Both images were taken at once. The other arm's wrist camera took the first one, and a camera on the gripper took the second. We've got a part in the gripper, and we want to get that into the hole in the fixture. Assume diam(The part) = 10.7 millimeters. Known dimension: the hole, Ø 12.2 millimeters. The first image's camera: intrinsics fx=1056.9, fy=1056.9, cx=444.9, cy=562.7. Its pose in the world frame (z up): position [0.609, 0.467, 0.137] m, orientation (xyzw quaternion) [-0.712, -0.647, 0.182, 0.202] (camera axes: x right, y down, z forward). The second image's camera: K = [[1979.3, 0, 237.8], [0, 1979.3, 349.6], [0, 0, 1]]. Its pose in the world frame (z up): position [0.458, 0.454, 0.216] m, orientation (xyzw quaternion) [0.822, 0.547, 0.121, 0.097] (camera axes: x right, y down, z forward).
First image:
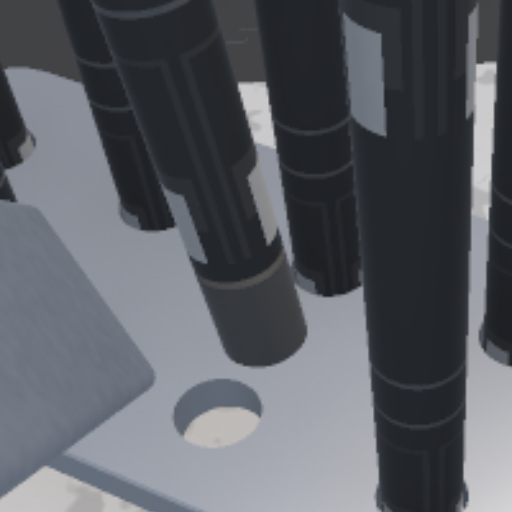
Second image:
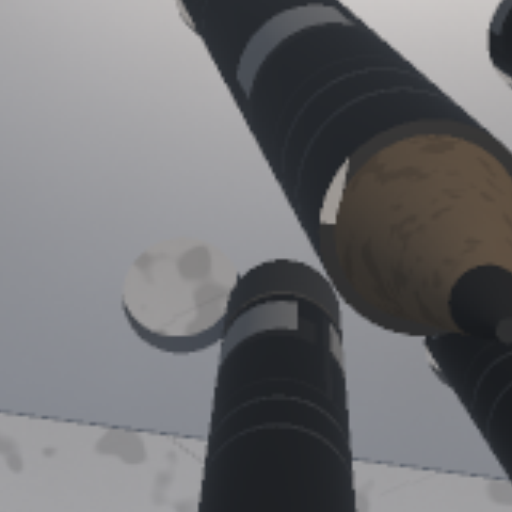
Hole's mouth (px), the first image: [217, 412]
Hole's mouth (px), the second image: [182, 295]
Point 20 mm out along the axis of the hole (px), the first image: [187, 306]
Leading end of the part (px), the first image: [266, 342]
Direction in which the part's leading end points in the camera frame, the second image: [0.03, -0.27, 0.96]

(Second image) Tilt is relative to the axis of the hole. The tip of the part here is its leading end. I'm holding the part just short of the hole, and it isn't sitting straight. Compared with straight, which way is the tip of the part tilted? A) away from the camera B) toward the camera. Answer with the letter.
A

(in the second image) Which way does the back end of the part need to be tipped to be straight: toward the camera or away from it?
The back end needs to be tipped away from the camera.

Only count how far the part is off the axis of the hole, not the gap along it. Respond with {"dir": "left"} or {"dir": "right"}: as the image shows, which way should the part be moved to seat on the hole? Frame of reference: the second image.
{"dir": "left"}

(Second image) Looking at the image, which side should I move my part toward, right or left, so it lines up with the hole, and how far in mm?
Left, 8.8 mm
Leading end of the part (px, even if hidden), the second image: [283, 312]
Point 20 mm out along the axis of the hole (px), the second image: [197, 354]
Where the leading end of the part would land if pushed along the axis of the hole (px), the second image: [266, 273]
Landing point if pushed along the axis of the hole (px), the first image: [281, 414]
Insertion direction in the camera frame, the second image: [-0.09, -0.29, 0.95]
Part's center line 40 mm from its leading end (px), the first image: [163, 30]

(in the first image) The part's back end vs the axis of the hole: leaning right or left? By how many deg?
Left, 5°

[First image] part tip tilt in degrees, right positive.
5
